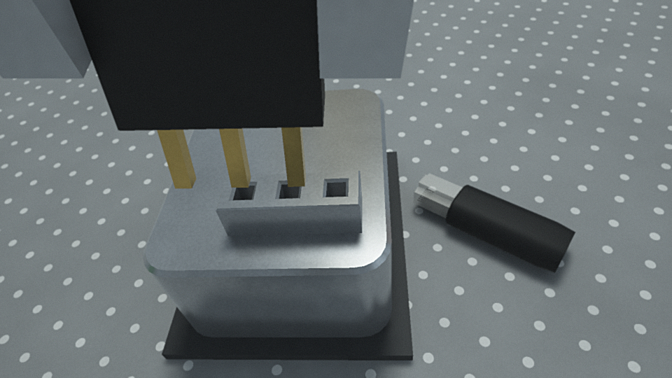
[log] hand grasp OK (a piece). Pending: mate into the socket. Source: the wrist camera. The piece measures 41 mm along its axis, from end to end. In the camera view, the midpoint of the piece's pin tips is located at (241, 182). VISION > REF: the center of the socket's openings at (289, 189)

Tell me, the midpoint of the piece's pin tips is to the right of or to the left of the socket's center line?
Left

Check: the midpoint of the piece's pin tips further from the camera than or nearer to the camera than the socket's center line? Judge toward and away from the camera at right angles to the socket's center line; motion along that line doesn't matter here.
Nearer

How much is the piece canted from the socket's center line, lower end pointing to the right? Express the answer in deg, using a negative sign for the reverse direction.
-7

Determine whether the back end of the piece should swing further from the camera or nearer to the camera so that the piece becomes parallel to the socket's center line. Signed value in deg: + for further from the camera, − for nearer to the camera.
-9

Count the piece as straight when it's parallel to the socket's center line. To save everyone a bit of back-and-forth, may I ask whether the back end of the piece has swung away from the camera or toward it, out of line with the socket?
Away

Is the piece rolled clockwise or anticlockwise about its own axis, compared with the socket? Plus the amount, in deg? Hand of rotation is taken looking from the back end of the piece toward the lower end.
3° anticlockwise

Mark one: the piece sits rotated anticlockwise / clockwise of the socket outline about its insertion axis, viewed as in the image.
anticlockwise

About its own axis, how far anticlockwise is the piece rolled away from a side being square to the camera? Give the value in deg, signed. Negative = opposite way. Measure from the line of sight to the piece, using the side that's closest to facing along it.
-16

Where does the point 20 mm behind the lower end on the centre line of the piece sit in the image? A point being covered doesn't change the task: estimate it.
(224, 95)

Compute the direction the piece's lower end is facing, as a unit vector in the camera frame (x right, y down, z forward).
[0.02, 0.80, 0.60]

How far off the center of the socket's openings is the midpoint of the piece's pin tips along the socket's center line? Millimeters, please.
14 mm

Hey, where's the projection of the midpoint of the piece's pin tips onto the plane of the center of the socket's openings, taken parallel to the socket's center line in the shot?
(256, 223)

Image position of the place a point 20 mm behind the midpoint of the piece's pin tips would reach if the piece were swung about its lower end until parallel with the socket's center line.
(212, 106)
